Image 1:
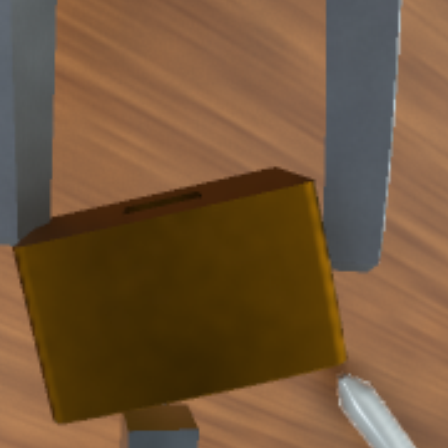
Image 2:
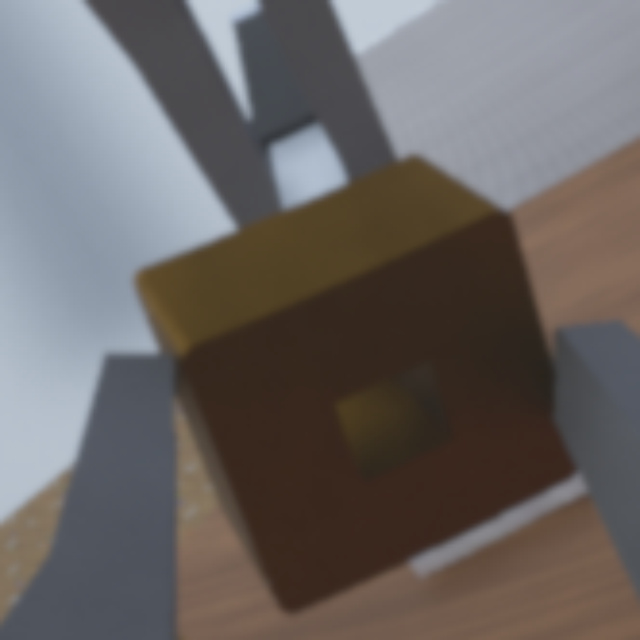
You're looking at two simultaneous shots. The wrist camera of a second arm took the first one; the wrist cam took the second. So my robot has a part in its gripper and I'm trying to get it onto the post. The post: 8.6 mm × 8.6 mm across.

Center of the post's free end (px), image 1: (158, 417)
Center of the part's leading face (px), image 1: (195, 359)
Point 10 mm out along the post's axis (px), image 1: (162, 341)
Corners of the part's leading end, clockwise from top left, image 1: (78, 353), (303, 304), (351, 363), (51, 427)
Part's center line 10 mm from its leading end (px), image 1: (179, 281)
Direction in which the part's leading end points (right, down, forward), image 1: [0.23, 0.97, 0.02]
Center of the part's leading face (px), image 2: (323, 342)
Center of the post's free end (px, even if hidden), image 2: (351, 295)
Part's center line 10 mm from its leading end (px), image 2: (357, 380)
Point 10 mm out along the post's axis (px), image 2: (363, 333)
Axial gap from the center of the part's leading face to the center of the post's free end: 7.5 mm
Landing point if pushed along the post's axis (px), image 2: (316, 313)
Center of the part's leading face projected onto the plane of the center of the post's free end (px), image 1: (192, 415)

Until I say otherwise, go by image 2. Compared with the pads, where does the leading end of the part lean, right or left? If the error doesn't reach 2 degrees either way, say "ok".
Left

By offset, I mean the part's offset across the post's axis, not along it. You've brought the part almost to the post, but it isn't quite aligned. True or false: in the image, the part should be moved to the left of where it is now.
False

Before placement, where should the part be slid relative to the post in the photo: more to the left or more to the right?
It should be slid more to the right.

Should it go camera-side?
Yes.

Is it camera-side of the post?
No.

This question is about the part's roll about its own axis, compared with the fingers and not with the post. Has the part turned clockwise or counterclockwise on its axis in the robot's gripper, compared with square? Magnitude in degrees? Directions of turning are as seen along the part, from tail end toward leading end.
17 degrees counterclockwise

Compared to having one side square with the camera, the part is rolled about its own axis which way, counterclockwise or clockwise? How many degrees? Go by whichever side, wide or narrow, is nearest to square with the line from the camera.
19 degrees clockwise

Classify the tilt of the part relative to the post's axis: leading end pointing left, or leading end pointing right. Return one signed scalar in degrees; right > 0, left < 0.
-14

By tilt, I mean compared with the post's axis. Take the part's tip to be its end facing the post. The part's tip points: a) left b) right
a

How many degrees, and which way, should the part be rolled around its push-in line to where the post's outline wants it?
8° counterclockwise.

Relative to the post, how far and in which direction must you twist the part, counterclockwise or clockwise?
Twist it 8° counterclockwise.

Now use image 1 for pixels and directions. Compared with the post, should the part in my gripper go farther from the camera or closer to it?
It should go closer to the camera.

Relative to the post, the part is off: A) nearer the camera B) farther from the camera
B

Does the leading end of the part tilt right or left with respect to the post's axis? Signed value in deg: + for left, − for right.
-14
